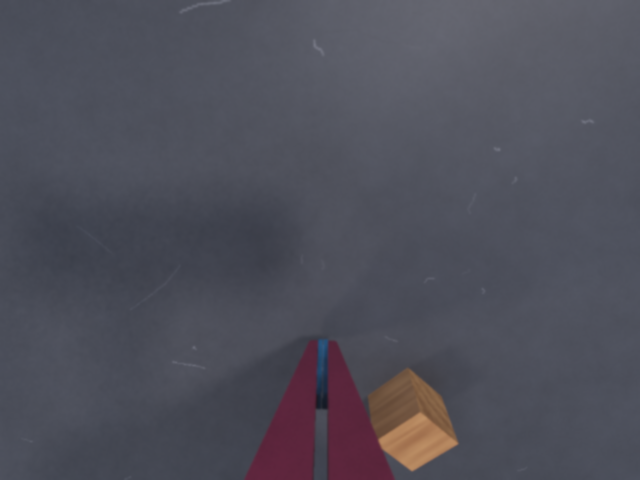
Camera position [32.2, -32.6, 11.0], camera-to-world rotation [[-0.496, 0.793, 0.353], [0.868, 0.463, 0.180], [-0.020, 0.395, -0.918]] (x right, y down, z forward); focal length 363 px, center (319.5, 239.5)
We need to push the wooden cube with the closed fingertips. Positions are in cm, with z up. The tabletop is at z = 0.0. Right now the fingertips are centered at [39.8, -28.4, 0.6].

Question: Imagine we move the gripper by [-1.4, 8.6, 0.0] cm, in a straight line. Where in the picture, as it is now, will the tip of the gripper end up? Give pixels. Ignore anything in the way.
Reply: [534, 413]

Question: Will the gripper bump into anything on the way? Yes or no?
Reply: Yes

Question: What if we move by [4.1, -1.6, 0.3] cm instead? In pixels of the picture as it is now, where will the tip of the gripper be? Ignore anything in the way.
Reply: [234, 408]
